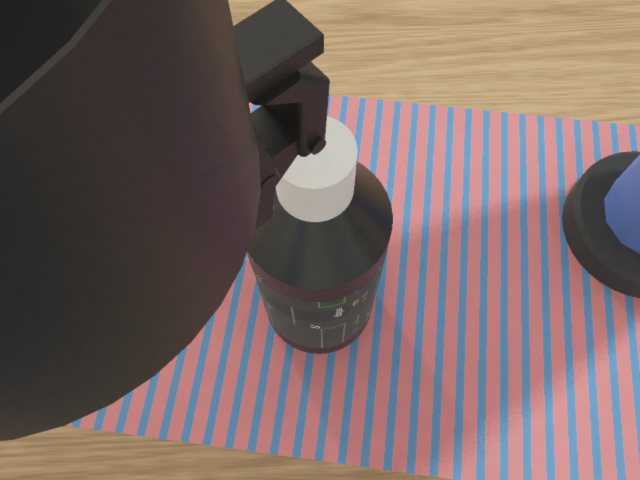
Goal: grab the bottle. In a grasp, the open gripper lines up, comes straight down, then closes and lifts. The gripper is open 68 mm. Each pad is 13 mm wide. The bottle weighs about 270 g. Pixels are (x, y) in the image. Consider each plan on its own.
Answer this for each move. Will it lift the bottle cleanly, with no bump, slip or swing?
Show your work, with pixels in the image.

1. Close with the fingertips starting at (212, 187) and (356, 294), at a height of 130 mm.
Way in: clear.
The fingers overlap it by 4 mm from their tips.
They meet a corner or a slope.
That's too steep for friction to hold.
Answer: No.

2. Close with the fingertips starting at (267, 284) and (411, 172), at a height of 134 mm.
Way in: clear.
The fingers overlap it by 28 mm from their tips.
They meet a corner or a slope.
That's too steep for friction to hold.
Answer: No.

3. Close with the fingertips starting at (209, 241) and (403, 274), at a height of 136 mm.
Way in: clear.
Between the pads: nothing. They close 6 mm to the side of it.
Answer: No.

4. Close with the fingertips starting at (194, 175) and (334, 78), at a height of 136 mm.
Way in: clear.
Between the pads: nothing. They close 13 mm to the side of it.
Answer: No.
